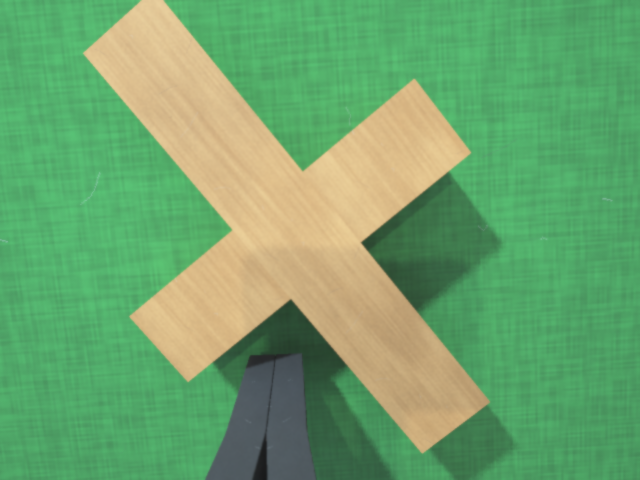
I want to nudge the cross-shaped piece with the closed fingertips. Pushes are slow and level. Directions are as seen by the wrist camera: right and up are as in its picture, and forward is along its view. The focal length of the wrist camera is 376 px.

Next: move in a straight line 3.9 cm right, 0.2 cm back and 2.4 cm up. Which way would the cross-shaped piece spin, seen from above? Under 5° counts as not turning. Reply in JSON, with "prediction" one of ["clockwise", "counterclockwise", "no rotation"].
{"prediction": "counterclockwise"}

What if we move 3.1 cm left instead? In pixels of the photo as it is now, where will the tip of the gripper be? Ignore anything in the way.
[188, 379]

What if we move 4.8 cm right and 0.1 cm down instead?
[421, 382]
